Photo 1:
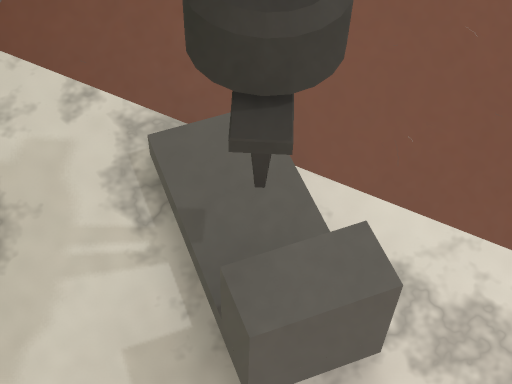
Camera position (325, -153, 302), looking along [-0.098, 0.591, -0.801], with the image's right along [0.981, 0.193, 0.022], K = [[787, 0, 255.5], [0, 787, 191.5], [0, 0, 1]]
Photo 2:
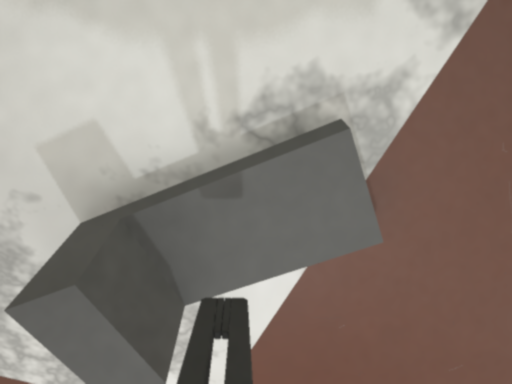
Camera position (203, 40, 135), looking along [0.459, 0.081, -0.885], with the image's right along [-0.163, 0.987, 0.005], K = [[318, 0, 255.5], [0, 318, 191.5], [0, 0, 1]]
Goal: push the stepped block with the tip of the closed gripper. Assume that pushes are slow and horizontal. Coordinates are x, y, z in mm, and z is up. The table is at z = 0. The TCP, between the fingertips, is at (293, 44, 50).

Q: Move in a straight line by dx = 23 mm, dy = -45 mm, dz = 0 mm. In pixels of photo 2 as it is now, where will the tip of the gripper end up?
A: (103, 329)

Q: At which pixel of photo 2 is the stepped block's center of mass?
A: (185, 259)

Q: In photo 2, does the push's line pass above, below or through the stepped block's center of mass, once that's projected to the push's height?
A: Through it

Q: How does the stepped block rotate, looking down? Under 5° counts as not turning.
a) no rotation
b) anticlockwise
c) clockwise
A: a
